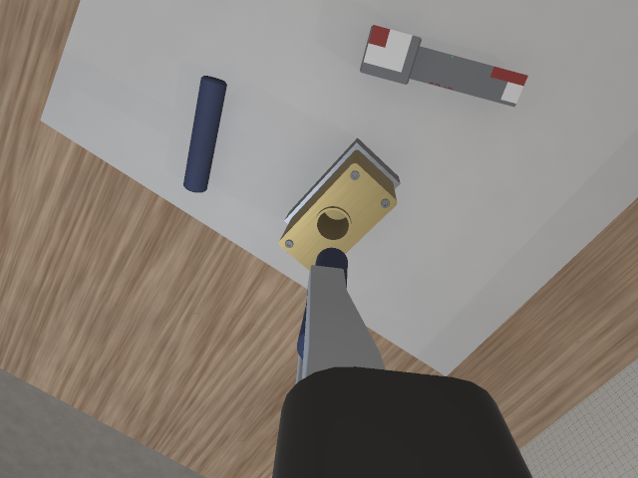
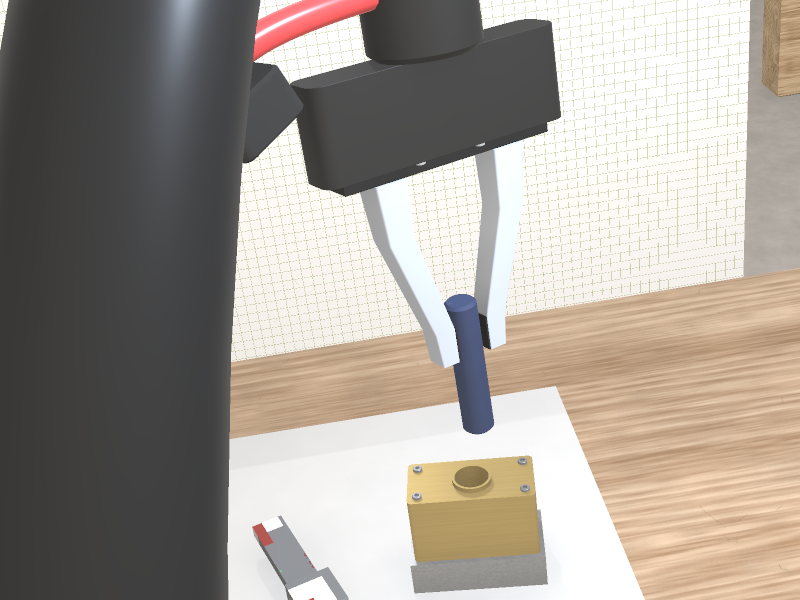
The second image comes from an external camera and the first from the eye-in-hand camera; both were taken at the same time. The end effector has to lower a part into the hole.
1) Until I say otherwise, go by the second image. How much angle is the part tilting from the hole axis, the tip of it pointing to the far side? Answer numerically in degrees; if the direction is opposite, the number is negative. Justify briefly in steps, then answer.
Tip at x=478, y=426
50 mm back along its center line: x=466, y=348
If it were straight, that would be at x=470, y=348
The difference has a component of 0.2 px to the far side
At about 1.02 px/mm, that's 0.2 / 1.02 = 0.2 mm
Its tail end leans asin(0.2 / 50) = 0° that way
Final answer: 0
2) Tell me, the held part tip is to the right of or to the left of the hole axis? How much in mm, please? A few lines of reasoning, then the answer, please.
Tip at x=478, y=426, hole at x=471, y=476
Gap along the axis ≈ 26.6 mm
Pushed straight in, it lands at x=483, y=466
Its miss has a component of 12.7 px right
Scale that way ≈ 1.83 px/mm
Offset = 12.7 / 1.83 = 6.9 mm
Final answer: Right, 6.9 mm
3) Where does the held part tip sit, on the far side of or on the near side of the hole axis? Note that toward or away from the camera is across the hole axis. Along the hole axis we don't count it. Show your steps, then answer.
The second image: tip at x=478, y=426, hole at x=471, y=476
The first image: tip at x=332, y=261, hole at x=332, y=225
Let g be the gap along the axis, d the offset away from the second image's camera, and s the offset to the right in the second image
s ≈ 6.9 mm
In the second image it looks 25.9 mm out along the axis: 0.79 g + 0.61 d = 25.9
In the first image it looks 4.0 mm across the axis (right is positive): 0.89 d - 0.46 s = 4.0
Solving: g = 26.6 mm, d = 8.1 mm
Final answer: Far side
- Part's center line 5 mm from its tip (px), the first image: x=331, y=265
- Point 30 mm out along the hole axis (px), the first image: x=328, y=245
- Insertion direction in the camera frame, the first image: [0.11, -0.38, 0.92]
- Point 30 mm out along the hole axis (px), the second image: x=466, y=431
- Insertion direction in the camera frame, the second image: [0.12, 0.86, 0.49]
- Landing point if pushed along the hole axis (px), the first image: x=335, y=241
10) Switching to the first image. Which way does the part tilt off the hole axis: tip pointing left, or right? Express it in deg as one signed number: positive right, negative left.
-1
